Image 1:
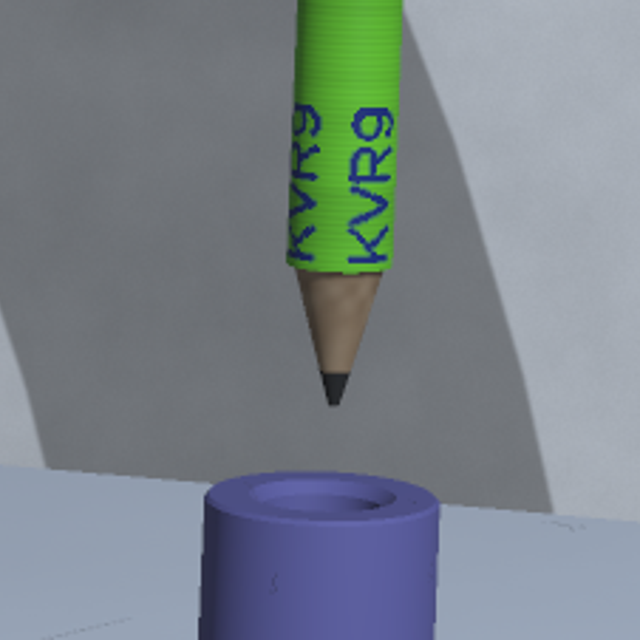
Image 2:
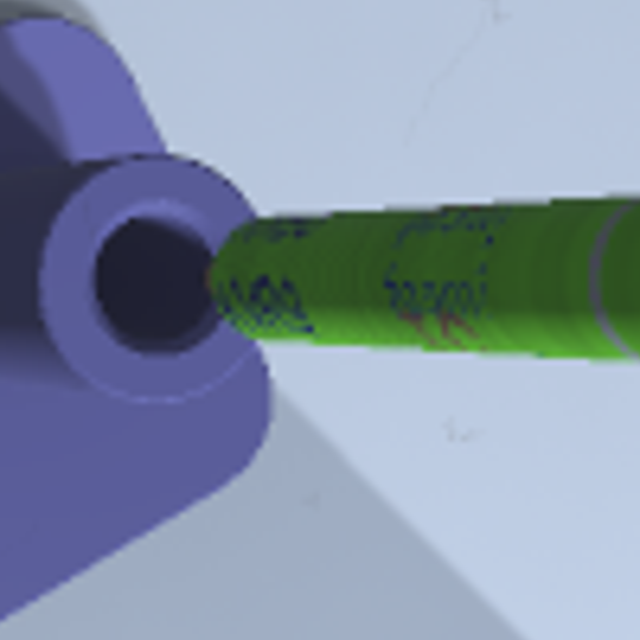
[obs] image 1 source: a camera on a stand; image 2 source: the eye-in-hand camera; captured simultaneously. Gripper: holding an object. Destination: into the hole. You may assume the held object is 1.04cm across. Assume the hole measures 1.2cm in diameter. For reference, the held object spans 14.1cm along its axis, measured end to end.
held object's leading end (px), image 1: (333, 405)
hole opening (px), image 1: (322, 495)
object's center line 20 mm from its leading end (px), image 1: (342, 198)
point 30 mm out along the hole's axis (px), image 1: (335, 184)
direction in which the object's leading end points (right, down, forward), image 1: [-0.04, 1.00, -0.05]
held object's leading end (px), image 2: (205, 278)
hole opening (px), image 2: (160, 278)
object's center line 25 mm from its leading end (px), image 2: (331, 278)
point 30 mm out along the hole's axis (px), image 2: (303, 278)
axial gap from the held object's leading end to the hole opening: 8.7 mm
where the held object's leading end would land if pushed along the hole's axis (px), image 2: (167, 278)
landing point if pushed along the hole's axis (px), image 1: (329, 495)
